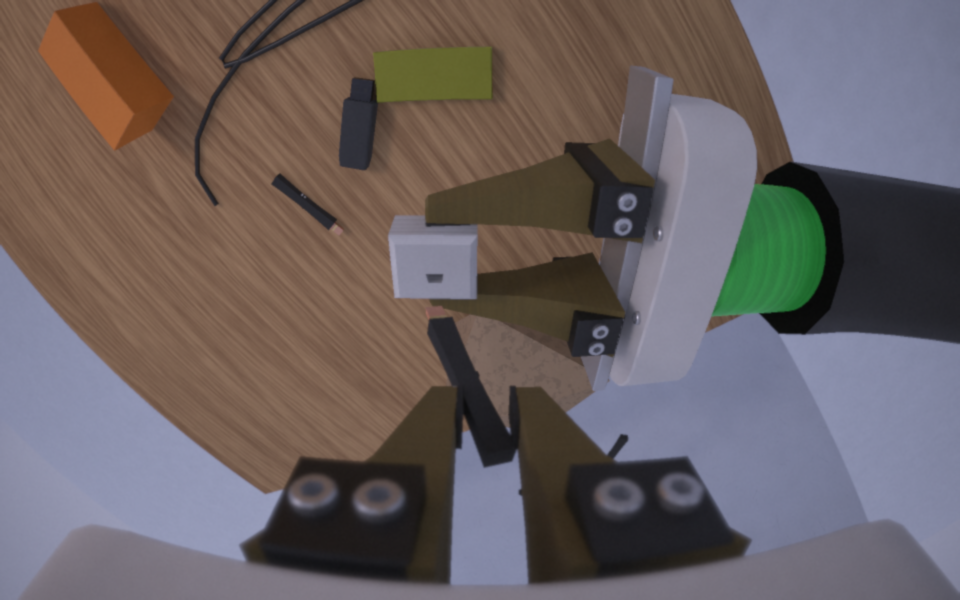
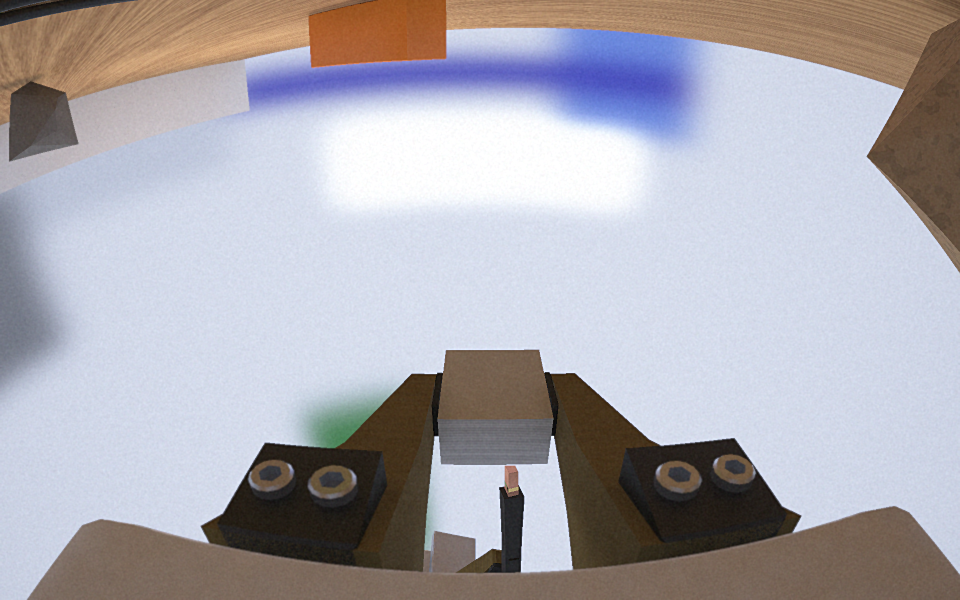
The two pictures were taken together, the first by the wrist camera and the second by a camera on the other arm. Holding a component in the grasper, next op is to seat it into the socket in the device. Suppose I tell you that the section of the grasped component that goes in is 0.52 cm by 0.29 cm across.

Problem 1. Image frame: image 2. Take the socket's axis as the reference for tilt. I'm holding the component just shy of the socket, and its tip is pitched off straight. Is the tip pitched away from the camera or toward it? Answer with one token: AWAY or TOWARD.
AWAY
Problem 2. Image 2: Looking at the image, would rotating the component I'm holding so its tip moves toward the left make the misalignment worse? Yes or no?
Yes
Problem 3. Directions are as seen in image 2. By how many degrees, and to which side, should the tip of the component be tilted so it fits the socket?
2.9° to the right
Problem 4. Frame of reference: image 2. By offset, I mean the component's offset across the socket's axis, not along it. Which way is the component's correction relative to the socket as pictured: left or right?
Left
